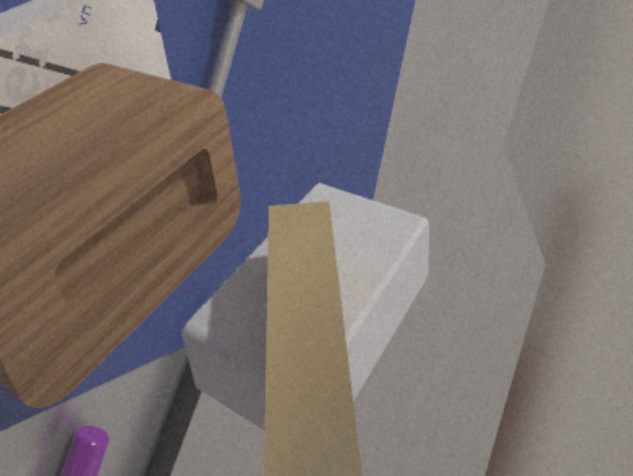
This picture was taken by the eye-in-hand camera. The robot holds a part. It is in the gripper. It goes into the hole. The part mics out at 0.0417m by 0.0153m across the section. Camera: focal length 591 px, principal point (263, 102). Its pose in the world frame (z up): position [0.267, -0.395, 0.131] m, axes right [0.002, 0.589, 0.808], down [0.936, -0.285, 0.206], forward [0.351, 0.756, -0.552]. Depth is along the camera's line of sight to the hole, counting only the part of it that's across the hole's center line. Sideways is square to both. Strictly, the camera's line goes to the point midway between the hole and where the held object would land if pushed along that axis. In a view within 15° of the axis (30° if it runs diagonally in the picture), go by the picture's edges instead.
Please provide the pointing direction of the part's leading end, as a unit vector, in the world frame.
[0.00, 0.00, -1.00]
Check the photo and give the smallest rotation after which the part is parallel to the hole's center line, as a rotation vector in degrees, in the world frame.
[0, 0, 0]
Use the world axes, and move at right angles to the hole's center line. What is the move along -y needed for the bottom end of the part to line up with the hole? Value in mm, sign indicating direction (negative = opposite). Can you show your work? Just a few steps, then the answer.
Move toward the bottom of the picture ≈ 1.4 mm, along [0.73, -0.69, 0.00]
Move to the far side ≈ 0.1 mm, along [0.69, 0.73, 0.00]
y: 1.4 × -0.69 + 0.1 × 0.73 = -0.9 mm
Final answer: 0.9
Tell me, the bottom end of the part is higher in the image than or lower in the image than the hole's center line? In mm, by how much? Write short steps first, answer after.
Leading end at (262, 274), hole at (147, 230)
Gap along the axis ≈ 28.9 mm
Pushed straight in, it lands at (150, 223)
Its miss has a component of 7.2 px toward the top of the picture
Scale that way ≈ 4.96 px/mm
Offset = 7.2 / 4.96 = 1.5 mm
Final answer: 1.5 mm higher
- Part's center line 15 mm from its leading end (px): (334, 307)
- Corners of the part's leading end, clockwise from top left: (316, 183), (321, 235), (196, 384), (181, 328)
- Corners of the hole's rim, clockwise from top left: (51, 268), (207, 144), (219, 202), (76, 332)
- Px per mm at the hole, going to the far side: 3.1
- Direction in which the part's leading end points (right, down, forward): [-0.81, -0.20, 0.55]
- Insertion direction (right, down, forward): [-0.81, -0.21, 0.55]
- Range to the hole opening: 12.9 cm
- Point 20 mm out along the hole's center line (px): (221, 264)
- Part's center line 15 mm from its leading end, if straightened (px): (334, 307)
